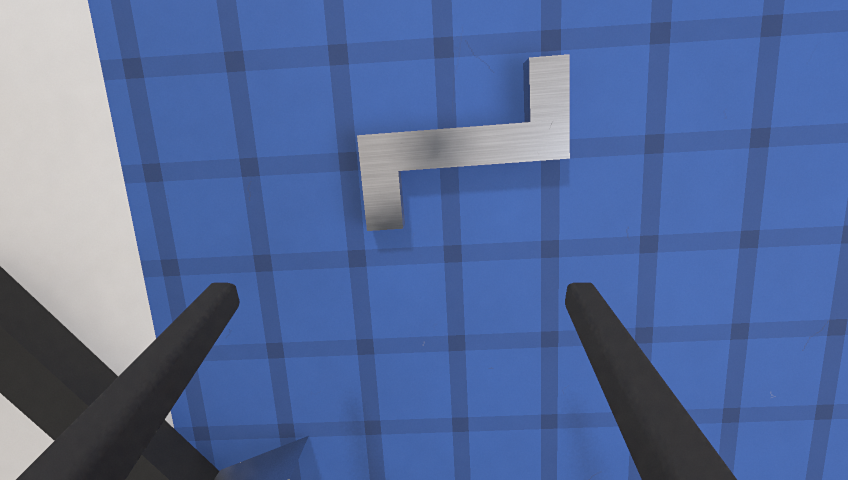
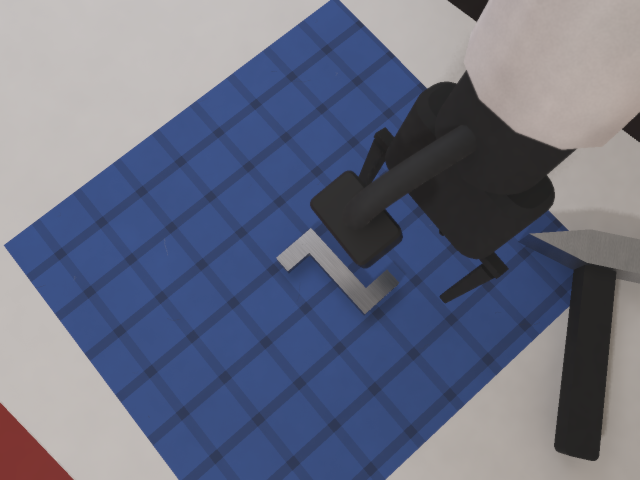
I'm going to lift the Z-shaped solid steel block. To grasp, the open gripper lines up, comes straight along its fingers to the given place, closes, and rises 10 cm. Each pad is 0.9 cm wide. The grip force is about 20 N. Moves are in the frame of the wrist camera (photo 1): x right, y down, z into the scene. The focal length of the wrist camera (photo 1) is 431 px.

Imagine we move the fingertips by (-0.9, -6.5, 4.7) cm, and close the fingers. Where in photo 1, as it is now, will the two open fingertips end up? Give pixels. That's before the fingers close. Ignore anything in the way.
(266, 114) and (503, 112)

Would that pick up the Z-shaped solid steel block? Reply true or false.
false

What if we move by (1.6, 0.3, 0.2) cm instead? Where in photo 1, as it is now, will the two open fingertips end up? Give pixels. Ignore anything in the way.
(296, 304) and (620, 304)

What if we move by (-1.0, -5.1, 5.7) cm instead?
(273, 155) and (497, 153)

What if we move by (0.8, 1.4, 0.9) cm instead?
(276, 336) and (581, 337)

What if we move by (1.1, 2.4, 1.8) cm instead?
(294, 360) and (581, 361)
